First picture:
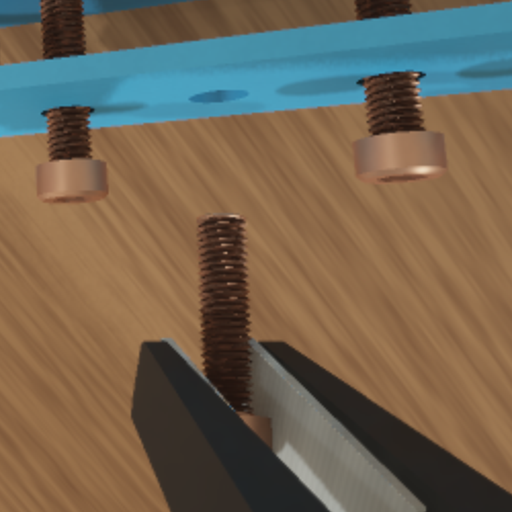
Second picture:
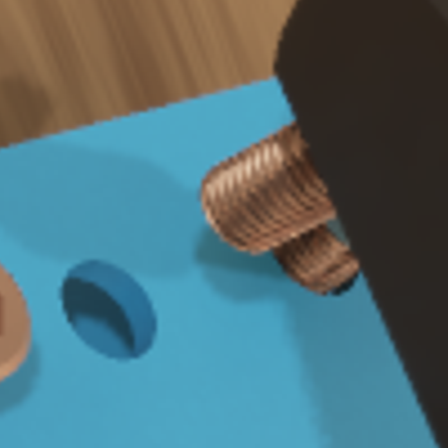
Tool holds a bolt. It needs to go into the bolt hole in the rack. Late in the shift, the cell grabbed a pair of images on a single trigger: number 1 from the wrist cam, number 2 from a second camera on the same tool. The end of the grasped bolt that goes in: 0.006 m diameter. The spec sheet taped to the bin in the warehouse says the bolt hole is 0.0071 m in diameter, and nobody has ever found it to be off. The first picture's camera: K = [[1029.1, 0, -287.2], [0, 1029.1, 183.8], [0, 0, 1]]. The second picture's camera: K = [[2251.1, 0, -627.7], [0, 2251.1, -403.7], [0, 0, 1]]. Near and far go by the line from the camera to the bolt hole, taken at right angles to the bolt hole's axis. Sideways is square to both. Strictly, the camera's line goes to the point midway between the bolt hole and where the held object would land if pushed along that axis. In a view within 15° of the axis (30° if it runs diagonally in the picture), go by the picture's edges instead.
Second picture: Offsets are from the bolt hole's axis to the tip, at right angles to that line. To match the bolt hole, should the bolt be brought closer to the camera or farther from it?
Closer
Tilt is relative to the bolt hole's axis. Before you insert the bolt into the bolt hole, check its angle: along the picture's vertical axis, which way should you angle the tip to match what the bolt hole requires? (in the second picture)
Down
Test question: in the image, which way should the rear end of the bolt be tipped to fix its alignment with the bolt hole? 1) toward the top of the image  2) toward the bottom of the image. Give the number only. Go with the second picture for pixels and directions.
1
